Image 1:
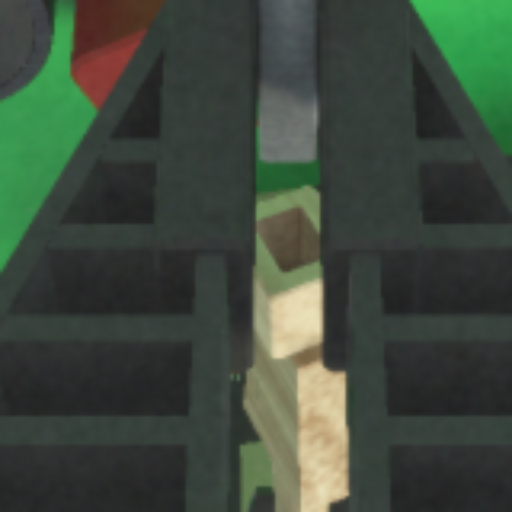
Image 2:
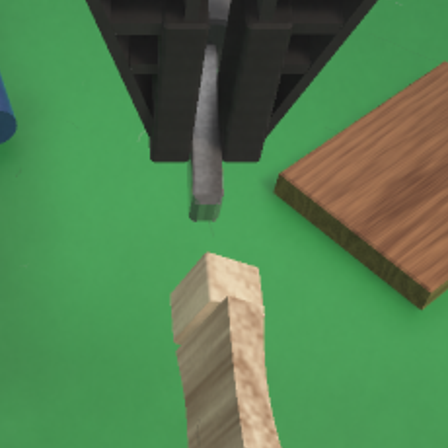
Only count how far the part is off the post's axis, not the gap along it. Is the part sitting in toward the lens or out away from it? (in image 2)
in
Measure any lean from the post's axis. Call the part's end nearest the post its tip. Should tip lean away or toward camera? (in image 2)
toward
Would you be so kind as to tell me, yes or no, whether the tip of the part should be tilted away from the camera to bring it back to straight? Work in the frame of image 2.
No
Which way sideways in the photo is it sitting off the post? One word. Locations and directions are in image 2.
right
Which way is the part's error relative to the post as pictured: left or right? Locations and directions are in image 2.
Right
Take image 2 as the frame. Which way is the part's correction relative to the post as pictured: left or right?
Left
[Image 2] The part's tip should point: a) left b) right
b
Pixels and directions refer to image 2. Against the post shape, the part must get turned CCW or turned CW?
CCW
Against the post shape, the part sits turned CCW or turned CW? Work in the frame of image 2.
CW
